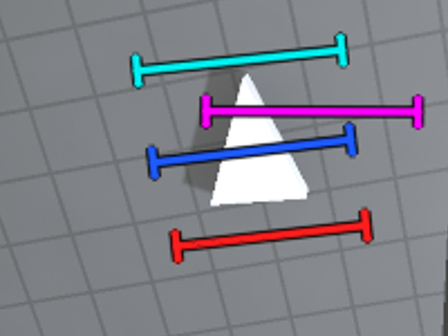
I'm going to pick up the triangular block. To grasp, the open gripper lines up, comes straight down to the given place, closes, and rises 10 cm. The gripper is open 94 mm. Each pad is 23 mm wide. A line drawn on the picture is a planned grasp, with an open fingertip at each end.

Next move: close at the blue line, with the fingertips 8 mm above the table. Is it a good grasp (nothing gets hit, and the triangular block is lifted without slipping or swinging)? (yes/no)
yes
